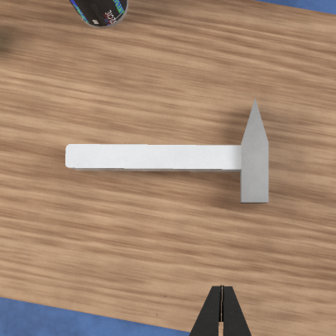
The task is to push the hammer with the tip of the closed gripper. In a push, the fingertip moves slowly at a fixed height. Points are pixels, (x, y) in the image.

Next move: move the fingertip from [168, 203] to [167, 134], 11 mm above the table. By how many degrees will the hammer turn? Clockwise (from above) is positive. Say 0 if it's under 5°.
25
